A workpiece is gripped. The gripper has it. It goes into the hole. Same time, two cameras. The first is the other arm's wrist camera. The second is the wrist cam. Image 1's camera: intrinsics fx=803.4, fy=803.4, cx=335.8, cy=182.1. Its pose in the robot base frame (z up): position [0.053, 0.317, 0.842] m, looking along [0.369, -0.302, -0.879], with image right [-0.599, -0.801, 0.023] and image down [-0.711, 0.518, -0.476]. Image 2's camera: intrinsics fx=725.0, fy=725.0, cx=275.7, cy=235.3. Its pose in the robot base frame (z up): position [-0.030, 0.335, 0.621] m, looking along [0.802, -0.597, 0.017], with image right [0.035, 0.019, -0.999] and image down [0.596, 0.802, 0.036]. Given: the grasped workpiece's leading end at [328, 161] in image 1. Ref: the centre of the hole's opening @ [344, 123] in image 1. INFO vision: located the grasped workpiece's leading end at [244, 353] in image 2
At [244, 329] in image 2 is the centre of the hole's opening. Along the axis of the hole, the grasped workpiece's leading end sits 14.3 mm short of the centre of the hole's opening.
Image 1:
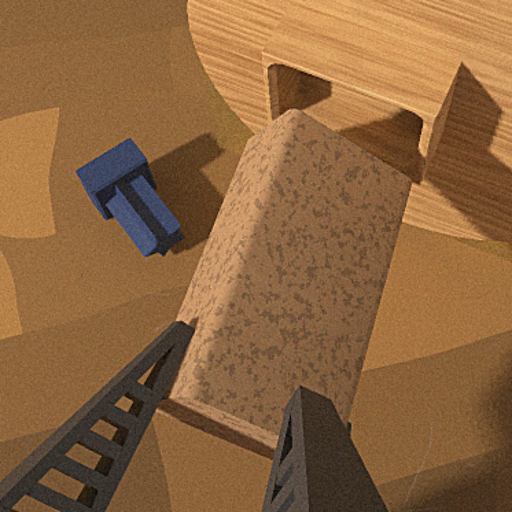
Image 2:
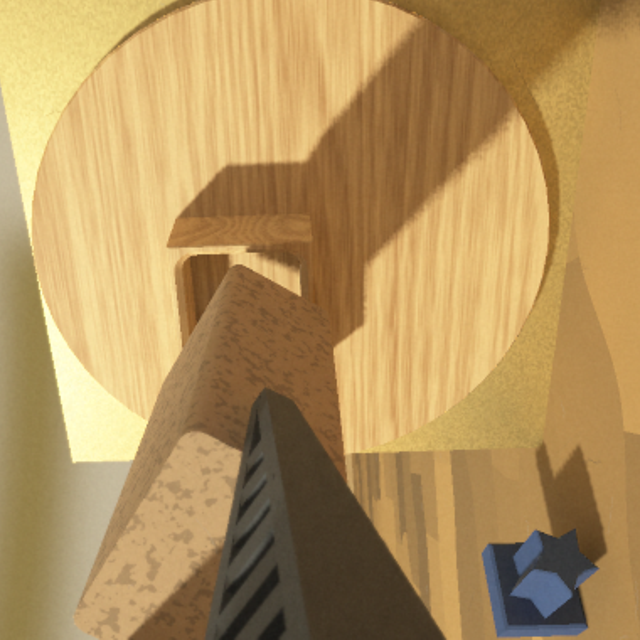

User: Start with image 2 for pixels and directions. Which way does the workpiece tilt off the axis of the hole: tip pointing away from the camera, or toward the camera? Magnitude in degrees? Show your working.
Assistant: Tip at [244, 353]
50 mm back along its center line: [227, 457]
If it were straight, that would be at [234, 483]
The difference has a component of 24.5 px toward the camera
At about 3.78 px/mm, that's 24.5 / 3.78 = 6.5 mm
Its rear end leans asin(6.5 / 50) = 7° that way, so its tip points away from the camera
Final answer: Away, 7°
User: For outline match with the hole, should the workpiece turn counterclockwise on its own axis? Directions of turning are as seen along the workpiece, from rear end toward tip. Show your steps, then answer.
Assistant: Across its tip, its midline runs from [195, 327] to [292, 379]
Matched to the hole, that would run from [188, 354] to [300, 352]
So it's rolled about 32° clockwise
Final answer: Yes
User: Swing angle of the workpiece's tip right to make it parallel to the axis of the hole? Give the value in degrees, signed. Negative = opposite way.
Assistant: -2
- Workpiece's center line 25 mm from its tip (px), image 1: [304, 234]
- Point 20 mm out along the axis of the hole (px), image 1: [318, 175]
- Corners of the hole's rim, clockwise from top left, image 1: [272, 64], [423, 119], [410, 176], [277, 125]
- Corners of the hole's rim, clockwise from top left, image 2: [179, 258], [300, 254], [304, 394], [194, 398]
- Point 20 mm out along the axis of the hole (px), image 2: [241, 368]
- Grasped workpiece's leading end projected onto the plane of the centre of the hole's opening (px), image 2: [246, 326]
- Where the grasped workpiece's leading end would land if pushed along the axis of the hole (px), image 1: [347, 125]
